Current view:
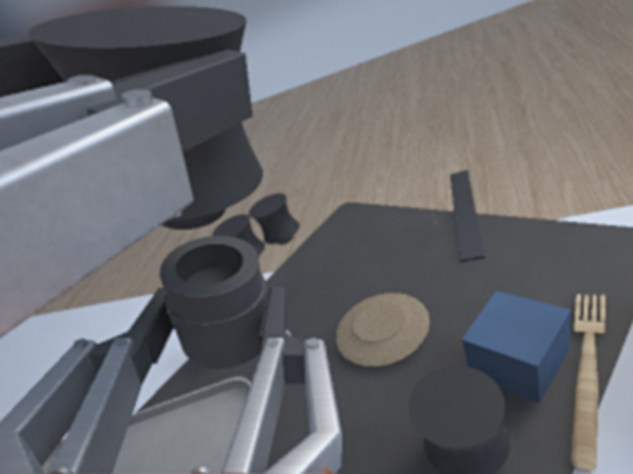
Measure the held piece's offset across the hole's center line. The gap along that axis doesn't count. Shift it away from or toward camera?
Away
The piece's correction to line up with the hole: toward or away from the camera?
Away
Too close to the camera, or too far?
Too close.
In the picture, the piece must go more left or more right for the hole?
More right
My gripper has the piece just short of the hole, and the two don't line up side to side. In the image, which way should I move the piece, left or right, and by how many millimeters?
Right, 1.9 mm
